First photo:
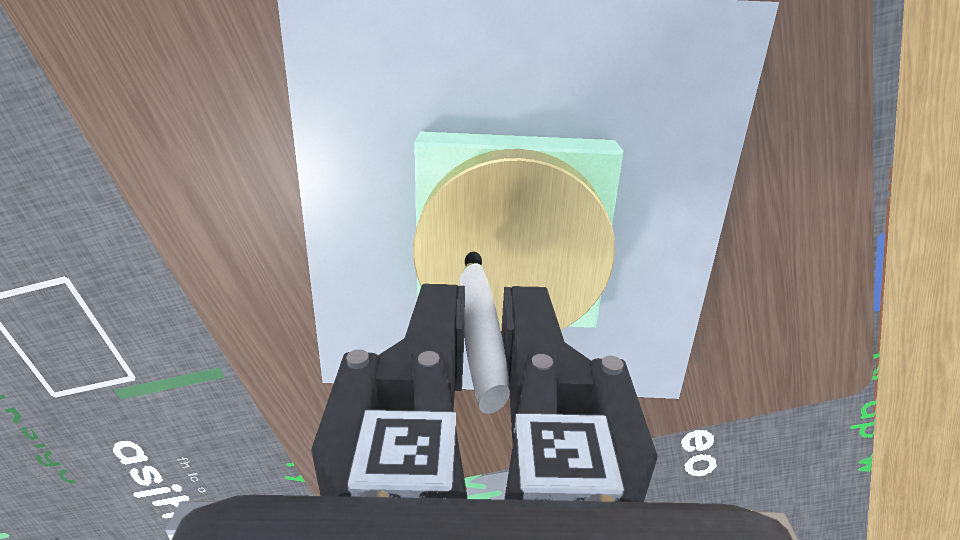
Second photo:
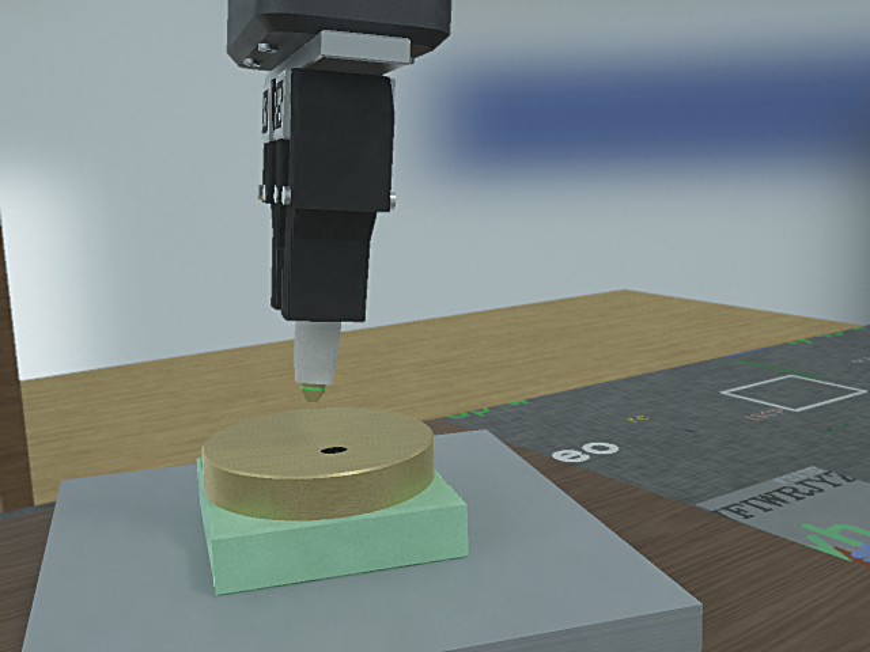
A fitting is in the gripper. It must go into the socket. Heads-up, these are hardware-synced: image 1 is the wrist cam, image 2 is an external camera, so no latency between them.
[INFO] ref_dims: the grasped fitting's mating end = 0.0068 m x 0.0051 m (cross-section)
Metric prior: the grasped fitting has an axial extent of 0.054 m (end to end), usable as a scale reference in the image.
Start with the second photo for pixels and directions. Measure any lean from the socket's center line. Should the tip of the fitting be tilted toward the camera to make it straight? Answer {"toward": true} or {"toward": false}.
{"toward": false}
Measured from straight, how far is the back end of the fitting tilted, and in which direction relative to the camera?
10°, away from the camera
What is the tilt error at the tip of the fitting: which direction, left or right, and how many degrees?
Left, 7°
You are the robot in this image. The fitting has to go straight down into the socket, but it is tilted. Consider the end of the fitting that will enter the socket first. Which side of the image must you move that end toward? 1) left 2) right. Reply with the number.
2
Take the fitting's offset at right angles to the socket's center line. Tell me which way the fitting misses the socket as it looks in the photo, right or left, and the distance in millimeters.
Left, 5.4 millimeters
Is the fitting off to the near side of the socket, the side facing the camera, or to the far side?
near
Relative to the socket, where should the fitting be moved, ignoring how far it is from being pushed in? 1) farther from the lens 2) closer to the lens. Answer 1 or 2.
1
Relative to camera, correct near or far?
Far
